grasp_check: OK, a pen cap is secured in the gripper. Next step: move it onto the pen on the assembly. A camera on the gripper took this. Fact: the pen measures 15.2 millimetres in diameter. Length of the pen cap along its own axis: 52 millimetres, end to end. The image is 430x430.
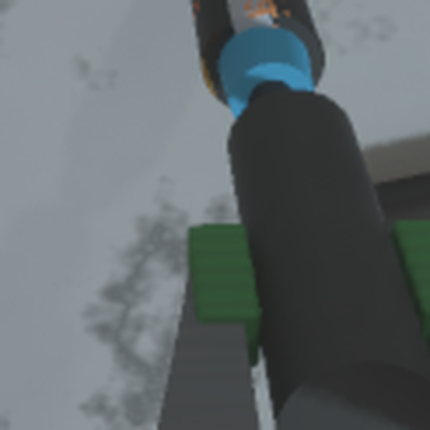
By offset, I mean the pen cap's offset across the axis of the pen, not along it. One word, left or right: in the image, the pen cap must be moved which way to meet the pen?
left
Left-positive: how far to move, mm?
1.2 mm
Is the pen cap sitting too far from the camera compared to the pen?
No
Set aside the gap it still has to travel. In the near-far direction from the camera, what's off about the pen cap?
It's too near the camera.
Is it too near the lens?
Yes
